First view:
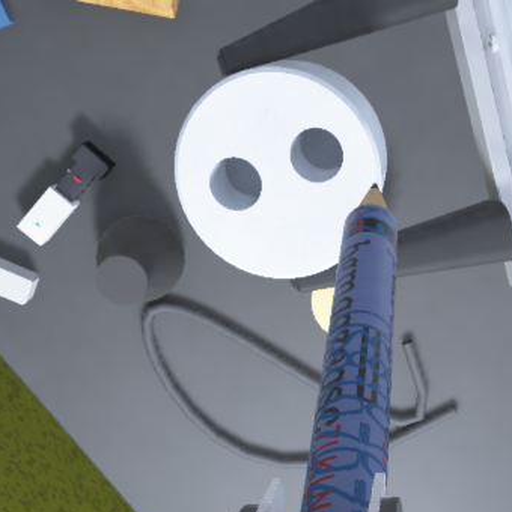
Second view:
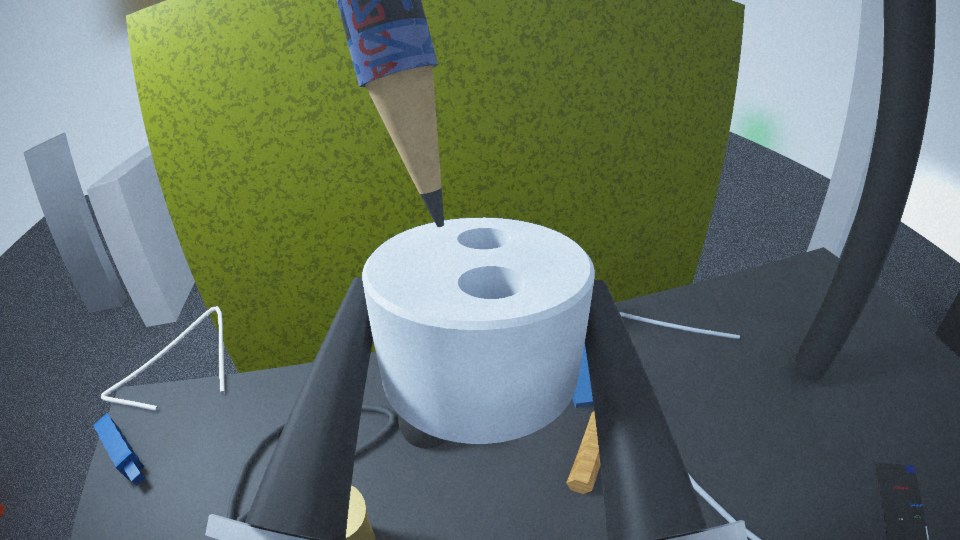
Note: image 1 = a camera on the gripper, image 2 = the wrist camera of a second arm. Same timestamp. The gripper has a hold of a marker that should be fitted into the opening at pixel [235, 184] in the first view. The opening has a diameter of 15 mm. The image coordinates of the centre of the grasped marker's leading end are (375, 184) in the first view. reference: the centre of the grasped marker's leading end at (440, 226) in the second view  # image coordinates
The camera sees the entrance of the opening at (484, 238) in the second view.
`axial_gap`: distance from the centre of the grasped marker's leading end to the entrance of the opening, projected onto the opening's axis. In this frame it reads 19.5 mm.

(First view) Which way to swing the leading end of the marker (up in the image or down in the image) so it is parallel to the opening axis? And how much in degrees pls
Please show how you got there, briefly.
Leading end at (375, 184)
50 mm back along its center line: (365, 279)
If it were straight, that would be at (361, 228)
The difference has a component of 53.0 px down in the image
At about 4.69 px/mm, that's 53.0 / 4.69 = 11.3 mm
Its back end leans asin(11.3 / 50) = 13° that way, so its leading end points up in the image
So: Down, 13°
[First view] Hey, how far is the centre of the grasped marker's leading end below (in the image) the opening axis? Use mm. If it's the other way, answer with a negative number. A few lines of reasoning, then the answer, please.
Leading end at (375, 184), opening at (235, 184)
Gap along the axis ≈ 19.5 mm
Pushed straight in, it lands at (378, 172)
Its miss has a component of 12.7 px up in the image
Scale that way ≈ 3.65 px/mm
Offset = 12.7 / 3.65 = 3.5 mm
So: -3.5
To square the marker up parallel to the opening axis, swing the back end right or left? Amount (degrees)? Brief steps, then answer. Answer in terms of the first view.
Leading end at (375, 184)
50 mm back along its center line: (365, 279)
If it were straight, that would be at (361, 228)
The difference has a component of 2.7 px right
At about 4.76 px/mm, that's 2.7 / 4.76 = 0.6 mm
Its back end leans asin(0.6 / 50) = 1° that way, so its leading end points left
So: Left, 1°
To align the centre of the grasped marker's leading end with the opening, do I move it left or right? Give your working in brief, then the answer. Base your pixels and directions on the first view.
Leading end at (375, 184), opening at (235, 184)
Gap along the axis ≈ 19.5 mm
Pushed straight in, it lands at (378, 172)
Its miss has a component of 143.8 px right
Scale that way ≈ 3.58 px/mm
Offset = 143.8 / 3.58 = 40.2 mm
So: Left
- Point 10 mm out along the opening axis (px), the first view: (228, 190)
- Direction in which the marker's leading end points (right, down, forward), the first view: [0.01, -0.60, 0.80]
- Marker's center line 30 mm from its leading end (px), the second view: (392, 51)
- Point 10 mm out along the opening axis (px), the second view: (483, 203)
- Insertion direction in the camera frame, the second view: [0.01, 0.88, 0.47]
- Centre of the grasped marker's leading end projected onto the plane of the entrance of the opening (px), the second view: (446, 321)
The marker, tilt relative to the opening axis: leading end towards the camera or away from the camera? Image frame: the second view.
Towards
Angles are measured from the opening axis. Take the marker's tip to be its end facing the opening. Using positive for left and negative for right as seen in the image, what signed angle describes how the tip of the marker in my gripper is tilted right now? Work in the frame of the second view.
-13°
